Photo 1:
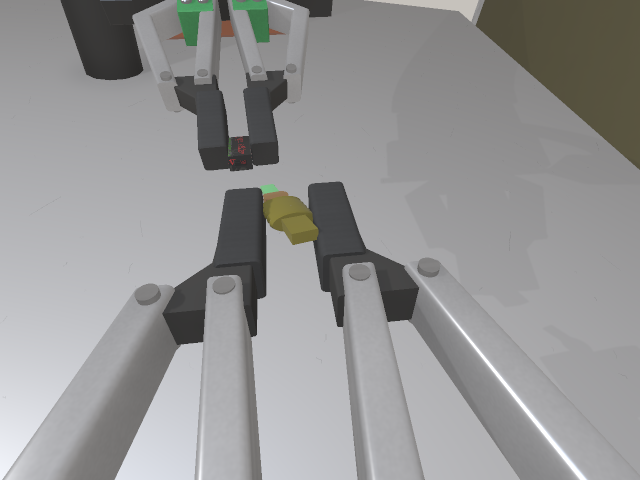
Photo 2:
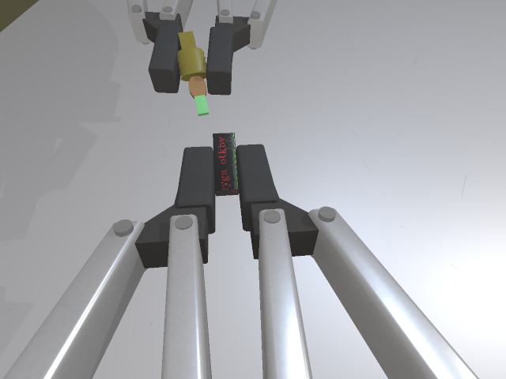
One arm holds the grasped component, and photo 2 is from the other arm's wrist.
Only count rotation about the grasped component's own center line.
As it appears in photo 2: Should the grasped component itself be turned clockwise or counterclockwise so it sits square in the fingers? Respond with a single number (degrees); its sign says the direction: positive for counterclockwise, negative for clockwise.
1.3
